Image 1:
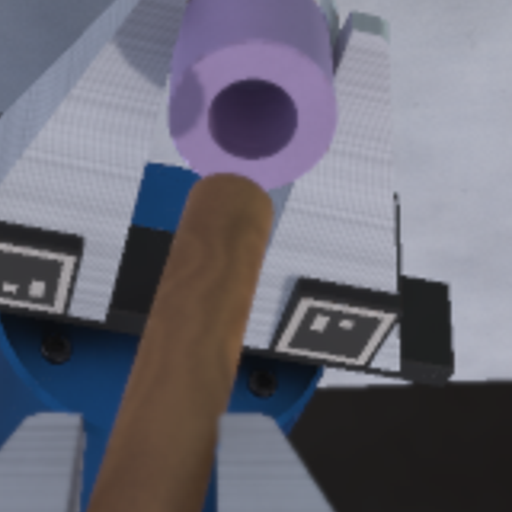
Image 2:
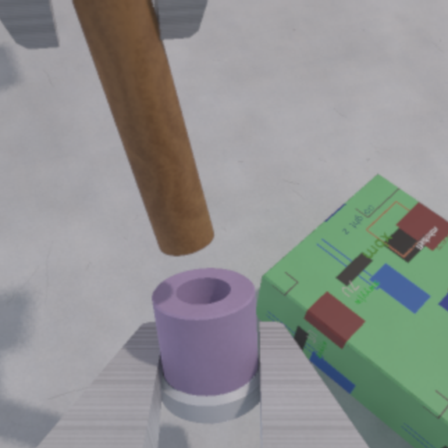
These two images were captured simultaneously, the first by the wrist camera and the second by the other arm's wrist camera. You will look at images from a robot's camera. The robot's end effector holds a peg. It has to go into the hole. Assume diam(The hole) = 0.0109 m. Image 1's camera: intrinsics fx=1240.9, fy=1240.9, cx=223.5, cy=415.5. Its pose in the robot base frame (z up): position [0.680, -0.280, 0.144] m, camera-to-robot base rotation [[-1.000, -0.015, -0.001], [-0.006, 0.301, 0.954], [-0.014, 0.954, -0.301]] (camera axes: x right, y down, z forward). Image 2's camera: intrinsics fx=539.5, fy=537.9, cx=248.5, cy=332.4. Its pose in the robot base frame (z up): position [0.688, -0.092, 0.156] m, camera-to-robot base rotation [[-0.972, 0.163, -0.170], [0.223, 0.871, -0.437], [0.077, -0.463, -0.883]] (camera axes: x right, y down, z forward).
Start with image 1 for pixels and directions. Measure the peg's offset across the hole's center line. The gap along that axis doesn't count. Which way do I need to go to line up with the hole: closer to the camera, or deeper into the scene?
Closer to the camera.
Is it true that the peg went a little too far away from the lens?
Yes
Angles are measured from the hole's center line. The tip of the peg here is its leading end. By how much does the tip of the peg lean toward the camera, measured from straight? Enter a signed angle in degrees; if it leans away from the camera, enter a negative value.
5.4°
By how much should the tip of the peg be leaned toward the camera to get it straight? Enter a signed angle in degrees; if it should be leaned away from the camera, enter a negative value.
-5.4°
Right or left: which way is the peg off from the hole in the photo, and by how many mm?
Left, 3 mm
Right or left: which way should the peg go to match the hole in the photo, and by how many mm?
Right, 3 mm
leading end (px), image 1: (230, 208)
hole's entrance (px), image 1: (252, 120)
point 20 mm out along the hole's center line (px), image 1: (254, 214)
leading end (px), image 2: (186, 239)
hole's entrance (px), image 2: (203, 290)
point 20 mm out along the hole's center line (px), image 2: (193, 192)
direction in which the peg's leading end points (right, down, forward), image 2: [0.19, 0.73, 0.65]
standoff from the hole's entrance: 0.013 m
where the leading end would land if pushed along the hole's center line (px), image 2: (193, 302)
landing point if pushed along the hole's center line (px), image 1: (231, 149)
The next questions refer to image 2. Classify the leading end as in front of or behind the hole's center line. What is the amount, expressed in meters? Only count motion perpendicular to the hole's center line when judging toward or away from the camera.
in front, 0.004 m
